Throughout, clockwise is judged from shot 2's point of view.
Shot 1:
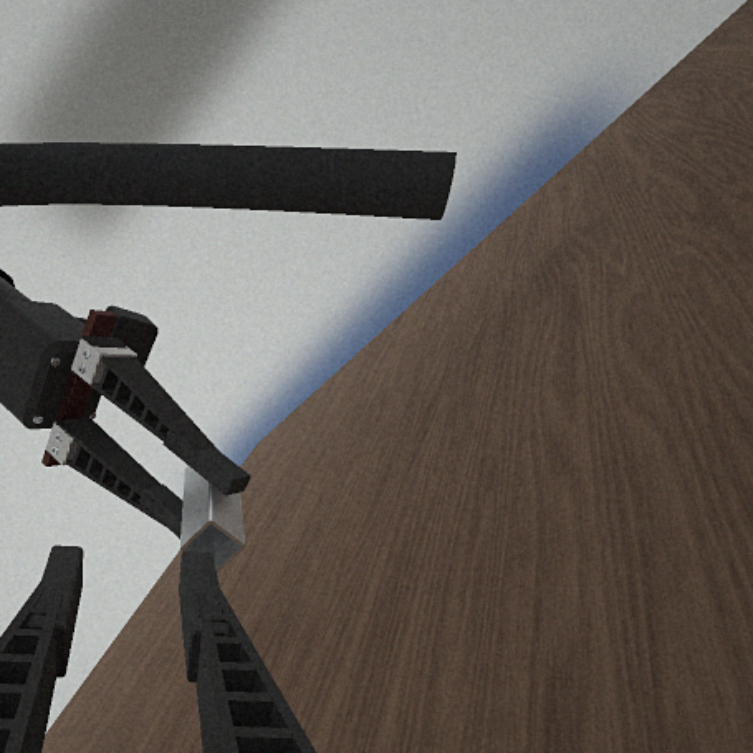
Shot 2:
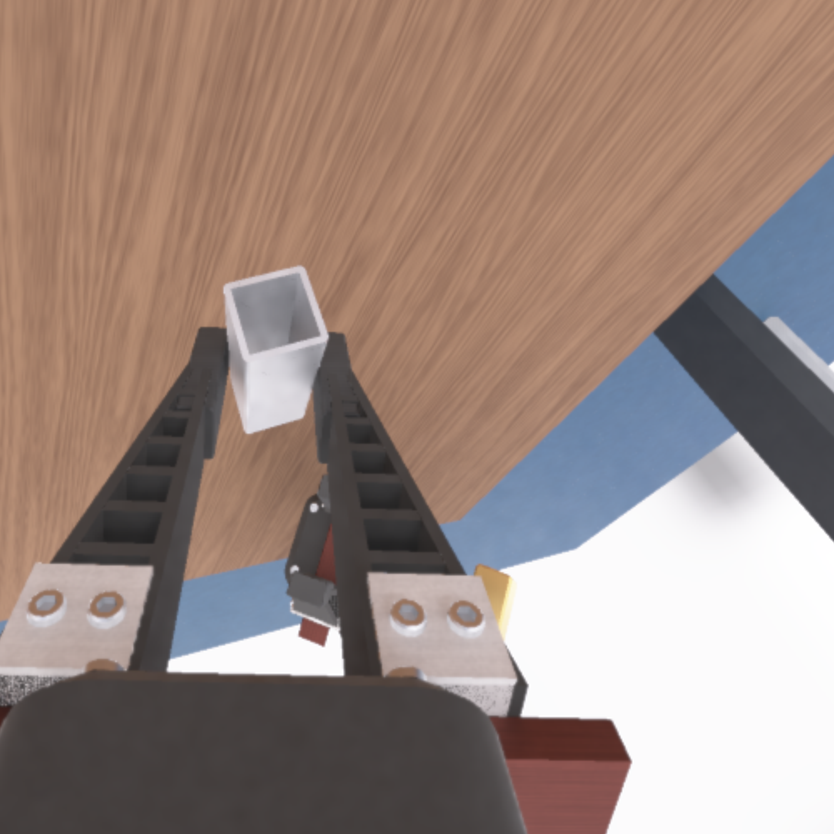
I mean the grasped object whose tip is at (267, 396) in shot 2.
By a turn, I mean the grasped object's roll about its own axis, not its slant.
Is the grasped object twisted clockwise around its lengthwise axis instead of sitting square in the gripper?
No

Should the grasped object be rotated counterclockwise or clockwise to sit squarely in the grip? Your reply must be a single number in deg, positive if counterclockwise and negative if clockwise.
-18.6

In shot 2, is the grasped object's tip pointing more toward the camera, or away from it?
Away
